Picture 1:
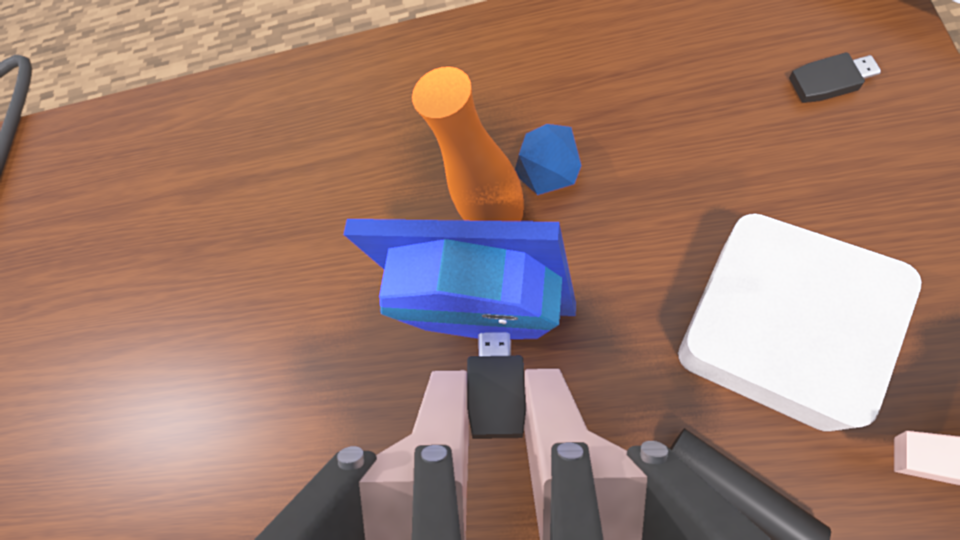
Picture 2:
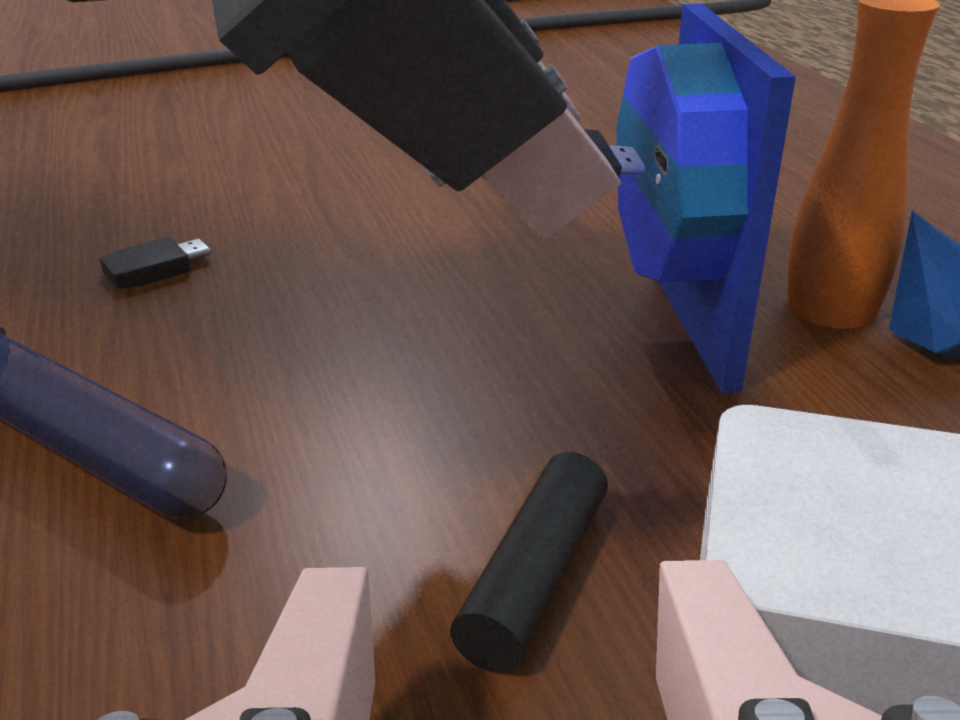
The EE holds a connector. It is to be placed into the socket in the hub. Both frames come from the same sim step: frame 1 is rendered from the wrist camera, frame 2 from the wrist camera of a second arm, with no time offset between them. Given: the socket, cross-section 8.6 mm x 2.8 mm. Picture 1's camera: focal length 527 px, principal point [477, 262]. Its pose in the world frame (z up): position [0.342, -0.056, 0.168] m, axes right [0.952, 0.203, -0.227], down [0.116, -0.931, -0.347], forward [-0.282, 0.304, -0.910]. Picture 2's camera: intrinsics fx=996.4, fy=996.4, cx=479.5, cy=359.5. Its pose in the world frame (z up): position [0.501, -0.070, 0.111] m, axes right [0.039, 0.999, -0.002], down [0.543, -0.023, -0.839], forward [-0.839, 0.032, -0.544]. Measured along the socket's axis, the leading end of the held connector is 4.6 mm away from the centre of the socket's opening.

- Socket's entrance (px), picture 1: [499, 317]
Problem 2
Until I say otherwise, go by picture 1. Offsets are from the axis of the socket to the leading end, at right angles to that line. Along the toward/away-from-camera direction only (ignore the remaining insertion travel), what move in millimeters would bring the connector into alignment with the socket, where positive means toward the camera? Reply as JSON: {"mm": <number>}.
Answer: {"mm": 0.7}
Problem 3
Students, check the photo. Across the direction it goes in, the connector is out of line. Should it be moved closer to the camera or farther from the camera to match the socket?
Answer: Closer
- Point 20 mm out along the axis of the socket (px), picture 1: [491, 393]
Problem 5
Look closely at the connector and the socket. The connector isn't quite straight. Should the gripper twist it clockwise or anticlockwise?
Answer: anticlockwise
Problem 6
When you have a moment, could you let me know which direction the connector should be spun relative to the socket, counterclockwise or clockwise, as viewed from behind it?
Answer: Counterclockwise
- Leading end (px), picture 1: [494, 334]
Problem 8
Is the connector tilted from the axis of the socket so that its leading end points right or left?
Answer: Left
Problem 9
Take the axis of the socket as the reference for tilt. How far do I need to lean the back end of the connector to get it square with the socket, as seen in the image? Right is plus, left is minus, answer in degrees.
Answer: -8°
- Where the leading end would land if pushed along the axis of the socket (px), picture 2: [659, 160]
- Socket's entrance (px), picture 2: [661, 159]
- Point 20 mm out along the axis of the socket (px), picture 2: [564, 164]
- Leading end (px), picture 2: [637, 161]
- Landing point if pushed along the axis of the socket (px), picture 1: [496, 317]
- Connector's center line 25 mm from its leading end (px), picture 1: [497, 430]
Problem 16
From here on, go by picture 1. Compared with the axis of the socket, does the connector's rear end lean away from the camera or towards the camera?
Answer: Towards
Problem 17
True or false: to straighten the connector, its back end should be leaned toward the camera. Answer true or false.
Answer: false
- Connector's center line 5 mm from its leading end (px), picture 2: [615, 159]
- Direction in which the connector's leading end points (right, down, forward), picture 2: [0.94, -0.01, 0.35]
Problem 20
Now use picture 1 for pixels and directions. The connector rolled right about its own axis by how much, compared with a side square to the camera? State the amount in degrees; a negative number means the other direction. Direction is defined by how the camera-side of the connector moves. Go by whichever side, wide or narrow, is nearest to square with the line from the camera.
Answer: 1
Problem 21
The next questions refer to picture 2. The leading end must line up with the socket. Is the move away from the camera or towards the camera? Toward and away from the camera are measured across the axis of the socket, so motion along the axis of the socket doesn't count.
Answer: Towards
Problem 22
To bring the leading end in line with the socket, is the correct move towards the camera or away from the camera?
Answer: Towards
